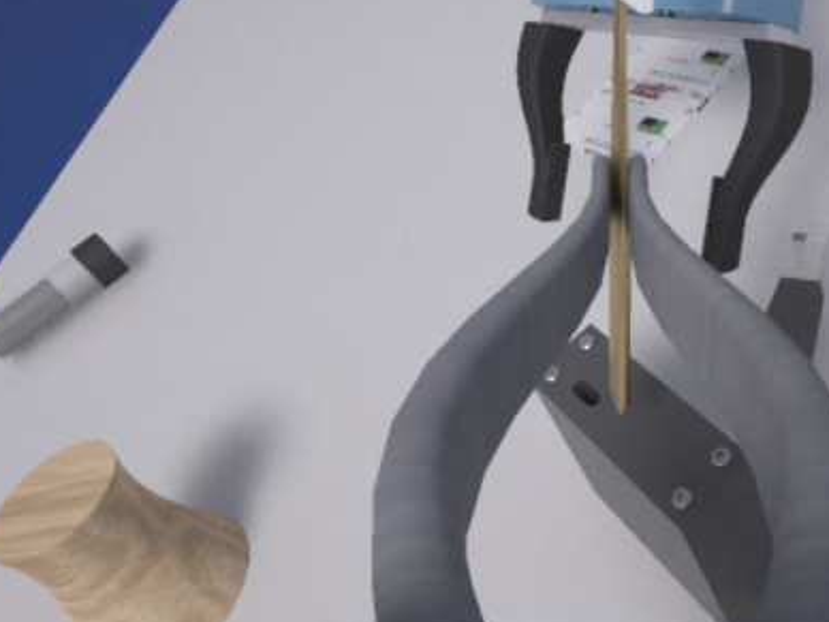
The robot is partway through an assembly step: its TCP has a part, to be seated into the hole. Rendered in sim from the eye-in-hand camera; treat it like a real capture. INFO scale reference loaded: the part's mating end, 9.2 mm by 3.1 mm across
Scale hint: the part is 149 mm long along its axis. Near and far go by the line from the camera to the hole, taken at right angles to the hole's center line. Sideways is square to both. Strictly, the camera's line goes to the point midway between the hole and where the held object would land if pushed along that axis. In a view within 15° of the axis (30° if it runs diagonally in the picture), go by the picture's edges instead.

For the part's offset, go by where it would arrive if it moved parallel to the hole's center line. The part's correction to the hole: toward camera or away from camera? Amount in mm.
Away from camera, 21 mm.

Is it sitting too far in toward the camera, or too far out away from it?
Too far in toward the camera

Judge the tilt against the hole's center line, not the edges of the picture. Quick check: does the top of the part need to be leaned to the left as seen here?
Yes.

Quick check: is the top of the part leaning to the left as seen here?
No.

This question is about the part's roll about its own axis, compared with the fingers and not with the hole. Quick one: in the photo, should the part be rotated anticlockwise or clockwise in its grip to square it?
It should be rotated clockwise in its grip.

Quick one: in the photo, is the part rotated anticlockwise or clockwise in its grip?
It's rotated anticlockwise in its grip.

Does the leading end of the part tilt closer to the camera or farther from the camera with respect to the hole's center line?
Closer

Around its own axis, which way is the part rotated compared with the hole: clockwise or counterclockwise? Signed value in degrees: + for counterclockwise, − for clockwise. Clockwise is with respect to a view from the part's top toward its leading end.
-17

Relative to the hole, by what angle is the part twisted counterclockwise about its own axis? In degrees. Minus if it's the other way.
-17

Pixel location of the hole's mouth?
x=586, y=393

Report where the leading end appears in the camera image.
x=619, y=406

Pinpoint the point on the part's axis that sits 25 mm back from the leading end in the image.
x=619, y=324

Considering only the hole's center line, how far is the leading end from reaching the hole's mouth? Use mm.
14 mm

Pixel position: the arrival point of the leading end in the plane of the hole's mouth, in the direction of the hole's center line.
x=635, y=438

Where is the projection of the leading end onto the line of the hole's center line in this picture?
x=570, y=362
